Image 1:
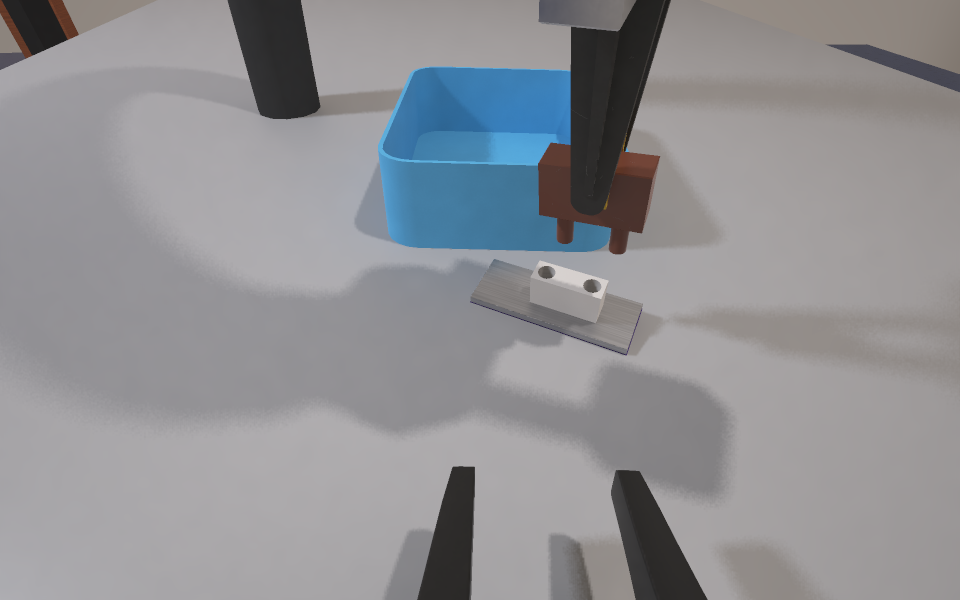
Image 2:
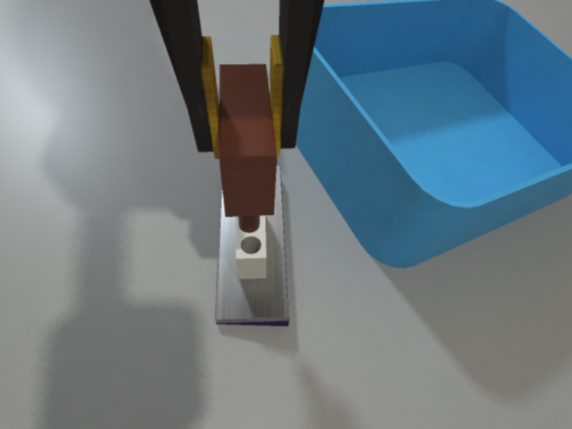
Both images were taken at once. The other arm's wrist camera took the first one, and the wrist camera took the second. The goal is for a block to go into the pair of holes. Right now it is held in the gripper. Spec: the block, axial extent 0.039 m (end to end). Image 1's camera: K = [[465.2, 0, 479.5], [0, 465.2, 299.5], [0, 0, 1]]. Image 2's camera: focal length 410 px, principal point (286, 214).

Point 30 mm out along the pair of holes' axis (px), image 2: (248, 173)
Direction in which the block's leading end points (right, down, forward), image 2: [-0.06, 0.61, 0.79]
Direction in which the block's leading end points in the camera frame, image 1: [0.11, 0.66, 0.75]
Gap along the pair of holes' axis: 24 mm
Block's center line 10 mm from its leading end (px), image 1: (592, 225)
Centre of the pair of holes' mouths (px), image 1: (569, 278)
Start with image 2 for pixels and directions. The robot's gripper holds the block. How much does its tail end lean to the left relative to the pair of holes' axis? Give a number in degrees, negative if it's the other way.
-1
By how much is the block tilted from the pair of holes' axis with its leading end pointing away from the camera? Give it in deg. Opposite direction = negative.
-3
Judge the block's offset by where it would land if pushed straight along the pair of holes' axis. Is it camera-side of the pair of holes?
Yes.
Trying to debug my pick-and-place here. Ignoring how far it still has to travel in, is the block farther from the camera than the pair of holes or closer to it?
Closer
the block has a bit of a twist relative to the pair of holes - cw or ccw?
ccw
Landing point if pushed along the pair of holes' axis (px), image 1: (584, 283)
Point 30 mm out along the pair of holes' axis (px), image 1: (575, 229)
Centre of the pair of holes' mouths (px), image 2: (250, 221)
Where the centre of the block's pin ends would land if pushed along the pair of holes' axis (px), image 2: (250, 236)
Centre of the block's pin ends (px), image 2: (248, 199)
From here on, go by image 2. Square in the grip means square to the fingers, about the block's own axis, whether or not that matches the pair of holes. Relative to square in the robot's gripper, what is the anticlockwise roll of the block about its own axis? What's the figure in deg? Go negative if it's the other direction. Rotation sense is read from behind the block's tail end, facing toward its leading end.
0
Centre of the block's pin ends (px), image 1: (590, 244)
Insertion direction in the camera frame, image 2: [-0.04, 0.56, 0.83]
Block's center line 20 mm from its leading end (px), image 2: (246, 157)
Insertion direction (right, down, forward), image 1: [0.07, 0.62, 0.78]
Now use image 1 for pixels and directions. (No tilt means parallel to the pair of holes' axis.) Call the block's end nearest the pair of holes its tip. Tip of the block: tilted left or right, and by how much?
Right by 3°
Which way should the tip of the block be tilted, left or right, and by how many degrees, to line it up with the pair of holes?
Left, 3 degrees
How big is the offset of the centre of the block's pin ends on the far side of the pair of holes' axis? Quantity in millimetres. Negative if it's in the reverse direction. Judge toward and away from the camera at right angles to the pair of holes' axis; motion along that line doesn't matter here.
-2
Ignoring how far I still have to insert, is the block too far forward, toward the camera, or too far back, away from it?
It's too far forward.
